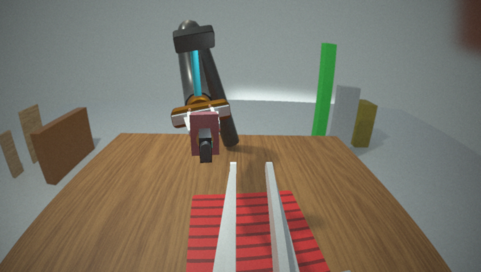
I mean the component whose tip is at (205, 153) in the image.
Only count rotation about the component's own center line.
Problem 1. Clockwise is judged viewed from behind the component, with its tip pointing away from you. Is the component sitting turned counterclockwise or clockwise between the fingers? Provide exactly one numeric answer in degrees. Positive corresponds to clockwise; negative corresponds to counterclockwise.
-8.4
